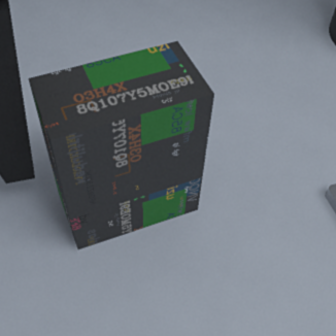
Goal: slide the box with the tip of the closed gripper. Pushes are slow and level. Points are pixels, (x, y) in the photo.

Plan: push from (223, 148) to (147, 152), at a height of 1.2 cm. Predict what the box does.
It slides, and turns counterclockwise by about 20° (seen from above).

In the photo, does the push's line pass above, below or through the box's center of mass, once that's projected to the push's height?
Above it
